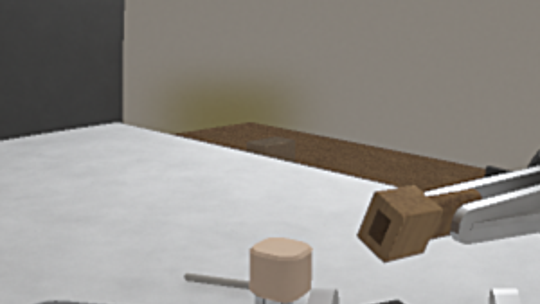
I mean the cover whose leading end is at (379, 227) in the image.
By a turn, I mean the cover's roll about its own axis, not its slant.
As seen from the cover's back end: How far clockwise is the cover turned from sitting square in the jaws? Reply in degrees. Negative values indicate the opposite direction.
-21
